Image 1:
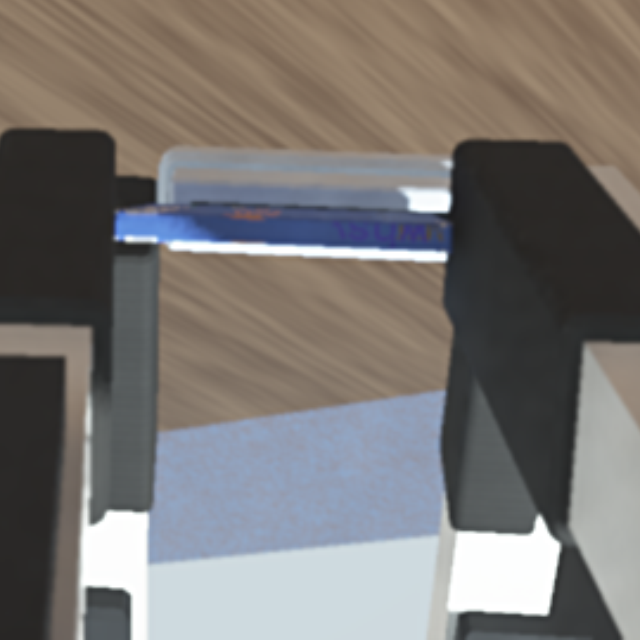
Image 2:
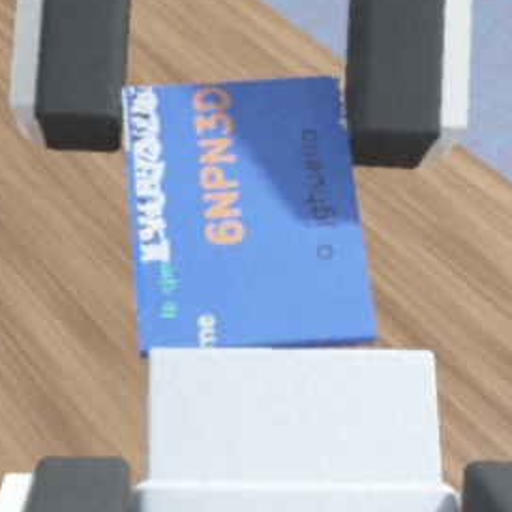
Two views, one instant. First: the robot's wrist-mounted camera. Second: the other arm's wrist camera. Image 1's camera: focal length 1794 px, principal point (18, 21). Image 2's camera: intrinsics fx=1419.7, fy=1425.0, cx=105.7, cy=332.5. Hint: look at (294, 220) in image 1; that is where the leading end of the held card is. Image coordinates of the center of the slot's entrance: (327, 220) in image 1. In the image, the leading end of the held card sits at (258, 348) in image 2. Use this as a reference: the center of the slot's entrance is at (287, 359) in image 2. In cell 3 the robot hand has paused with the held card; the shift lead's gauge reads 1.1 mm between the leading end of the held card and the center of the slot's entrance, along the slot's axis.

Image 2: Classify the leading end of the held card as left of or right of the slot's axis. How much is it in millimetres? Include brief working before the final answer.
Leading end at (258, 348), slot at (287, 359)
Gap along the axis ≈ 1.1 mm
Pushed straight in, it lands at (258, 358)
Its miss has a component of 29.5 px left
Scale that way ≈ 9.93 px/mm
Offset = 29.5 / 9.93 = 3.0 mm
Answer: left, 3.0 mm
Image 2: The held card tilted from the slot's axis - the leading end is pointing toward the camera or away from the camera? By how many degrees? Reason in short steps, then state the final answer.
Leading end at (258, 348)
30 mm back along its center line: (231, 100)
If it were straight, that would be at (253, 89)
The difference has a component of 9.6 px away from the camera
At about 4.61 px/mm, that's 9.6 / 4.61 = 2.1 mm
Its back end leans asin(2.1 / 30) = 4° that way, so its leading end points toward the camera
Answer: toward, 4°
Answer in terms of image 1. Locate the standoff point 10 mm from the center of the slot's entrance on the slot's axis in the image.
(334, 232)
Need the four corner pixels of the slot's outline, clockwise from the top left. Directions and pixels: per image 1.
(191, 201), (466, 212), (465, 239), (190, 228)
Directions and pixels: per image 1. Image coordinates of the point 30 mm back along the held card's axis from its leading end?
(281, 230)
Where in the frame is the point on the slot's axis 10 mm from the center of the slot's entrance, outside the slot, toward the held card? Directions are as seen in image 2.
(285, 267)
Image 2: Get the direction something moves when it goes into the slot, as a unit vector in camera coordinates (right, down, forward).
[-0.02, 0.94, -0.35]
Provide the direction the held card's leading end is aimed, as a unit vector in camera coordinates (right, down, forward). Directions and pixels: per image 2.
[0.05, 0.91, -0.42]
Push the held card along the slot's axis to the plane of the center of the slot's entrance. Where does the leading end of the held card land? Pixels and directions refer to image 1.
(293, 218)
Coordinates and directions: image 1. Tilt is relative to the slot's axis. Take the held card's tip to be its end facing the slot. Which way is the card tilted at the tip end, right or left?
Right
